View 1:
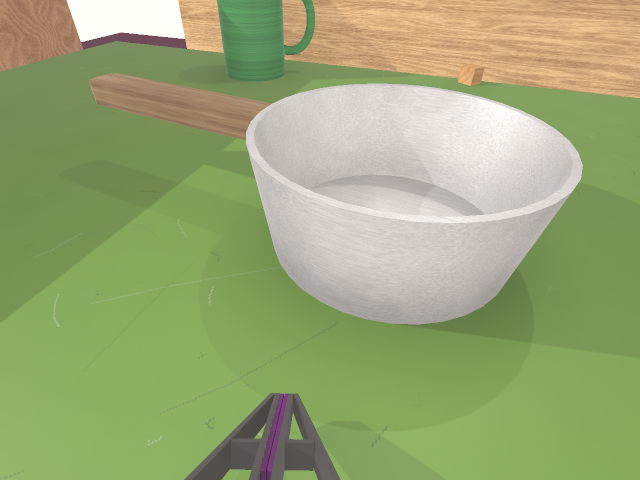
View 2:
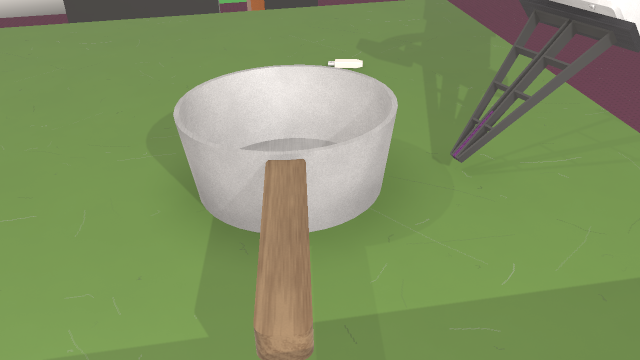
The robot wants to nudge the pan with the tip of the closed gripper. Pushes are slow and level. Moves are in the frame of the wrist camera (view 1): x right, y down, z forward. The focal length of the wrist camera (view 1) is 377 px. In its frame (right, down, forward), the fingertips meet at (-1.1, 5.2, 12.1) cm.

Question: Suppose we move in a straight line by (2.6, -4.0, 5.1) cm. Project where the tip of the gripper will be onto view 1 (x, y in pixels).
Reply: (351, 266)

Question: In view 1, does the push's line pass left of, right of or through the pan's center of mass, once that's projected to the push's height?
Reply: Through it

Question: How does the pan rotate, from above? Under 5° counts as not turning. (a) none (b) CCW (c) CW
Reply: a
